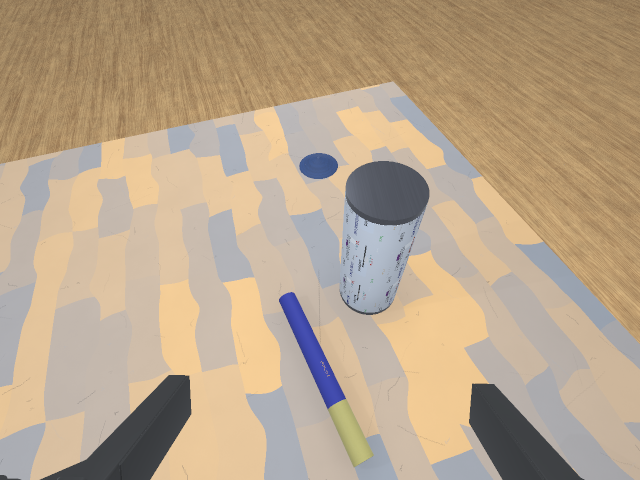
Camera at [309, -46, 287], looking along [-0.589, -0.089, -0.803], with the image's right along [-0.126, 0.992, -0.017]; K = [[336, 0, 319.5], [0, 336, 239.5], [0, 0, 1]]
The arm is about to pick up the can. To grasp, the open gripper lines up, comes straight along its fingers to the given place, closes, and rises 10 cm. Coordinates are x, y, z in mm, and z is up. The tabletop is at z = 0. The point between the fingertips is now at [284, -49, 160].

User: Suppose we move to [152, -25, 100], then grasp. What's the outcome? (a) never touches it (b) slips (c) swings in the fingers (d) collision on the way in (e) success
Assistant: e

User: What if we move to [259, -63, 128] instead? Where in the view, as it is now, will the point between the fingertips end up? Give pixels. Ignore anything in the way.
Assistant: [304, 352]

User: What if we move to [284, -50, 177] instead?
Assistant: [325, 386]
